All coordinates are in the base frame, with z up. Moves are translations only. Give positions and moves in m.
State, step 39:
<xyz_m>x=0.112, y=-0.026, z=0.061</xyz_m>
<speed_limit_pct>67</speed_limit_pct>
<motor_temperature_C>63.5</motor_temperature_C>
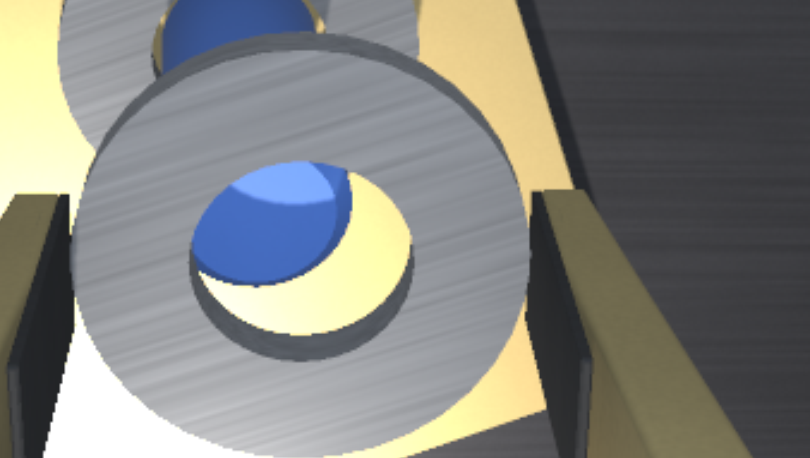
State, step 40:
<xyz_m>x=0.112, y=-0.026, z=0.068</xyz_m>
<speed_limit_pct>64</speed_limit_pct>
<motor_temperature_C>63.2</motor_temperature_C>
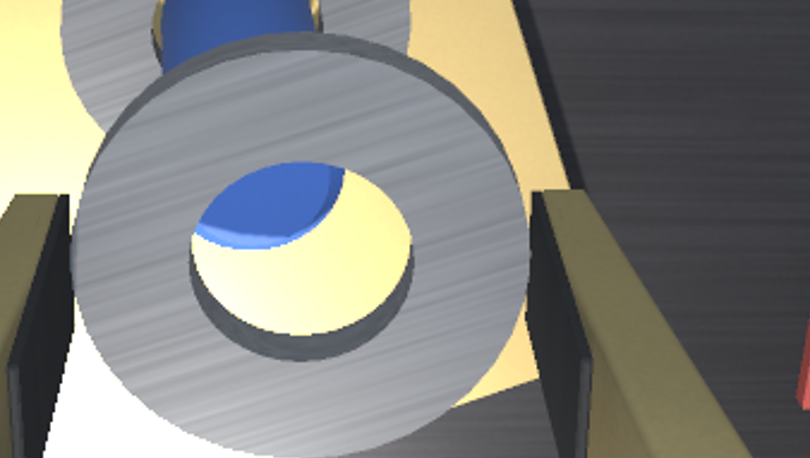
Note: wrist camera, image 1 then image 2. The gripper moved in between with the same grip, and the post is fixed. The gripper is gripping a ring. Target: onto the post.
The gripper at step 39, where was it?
x=0.112, y=-0.026, z=0.061
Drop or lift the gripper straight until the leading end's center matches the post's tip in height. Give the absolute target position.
x=0.112, y=-0.026, z=0.055
